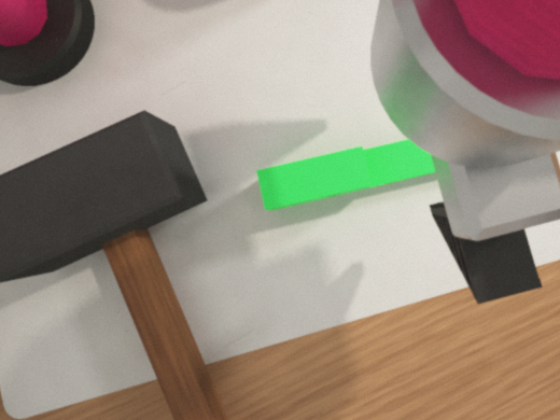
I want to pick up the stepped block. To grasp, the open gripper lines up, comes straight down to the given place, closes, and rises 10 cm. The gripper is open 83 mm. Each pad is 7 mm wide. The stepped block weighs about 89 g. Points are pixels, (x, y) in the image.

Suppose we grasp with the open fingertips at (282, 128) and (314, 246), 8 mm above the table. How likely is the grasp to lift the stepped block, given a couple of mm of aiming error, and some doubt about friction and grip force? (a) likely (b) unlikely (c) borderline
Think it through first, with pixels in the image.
Way in: clear.
The fingers overlap it by 27 mm from their tips.
Width at the pads: 25 mm
Once gripped, the pads press on it head-on.
Weight: about 89 g
Center of mass: (364, 169), 46 mm horizontally from the middle of where it's gripped
The pads can hold that.
Answer: a
